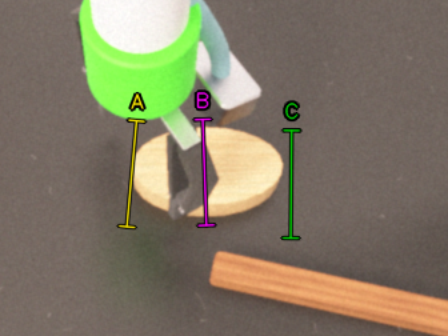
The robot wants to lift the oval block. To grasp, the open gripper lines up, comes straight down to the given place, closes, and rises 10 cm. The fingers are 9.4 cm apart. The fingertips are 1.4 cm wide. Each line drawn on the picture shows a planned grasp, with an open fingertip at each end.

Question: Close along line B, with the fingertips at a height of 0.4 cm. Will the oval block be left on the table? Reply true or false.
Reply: false
